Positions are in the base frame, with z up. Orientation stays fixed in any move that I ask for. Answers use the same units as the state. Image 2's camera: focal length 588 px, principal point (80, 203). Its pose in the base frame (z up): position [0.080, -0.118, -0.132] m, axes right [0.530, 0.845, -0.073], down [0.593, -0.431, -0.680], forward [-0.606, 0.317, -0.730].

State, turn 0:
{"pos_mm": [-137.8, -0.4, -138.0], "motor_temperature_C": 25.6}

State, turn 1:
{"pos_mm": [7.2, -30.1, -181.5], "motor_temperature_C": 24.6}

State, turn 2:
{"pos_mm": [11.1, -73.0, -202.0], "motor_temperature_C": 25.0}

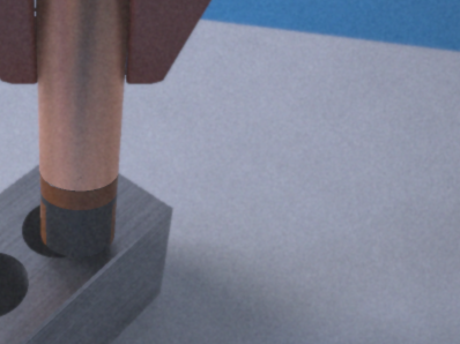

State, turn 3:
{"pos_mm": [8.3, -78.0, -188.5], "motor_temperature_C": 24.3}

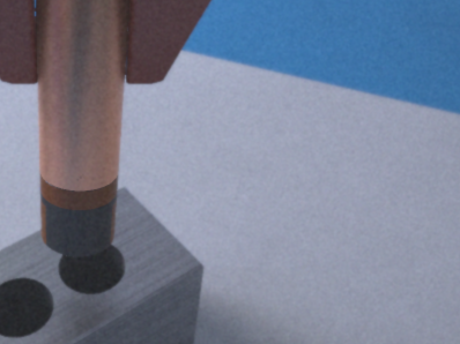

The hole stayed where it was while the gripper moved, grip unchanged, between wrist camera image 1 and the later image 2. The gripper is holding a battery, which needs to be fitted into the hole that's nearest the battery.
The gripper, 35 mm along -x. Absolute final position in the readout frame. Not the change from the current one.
[-26.7, -78.0, -188.5]
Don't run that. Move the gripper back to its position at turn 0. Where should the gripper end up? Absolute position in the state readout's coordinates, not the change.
[-137.8, -0.4, -138.0]
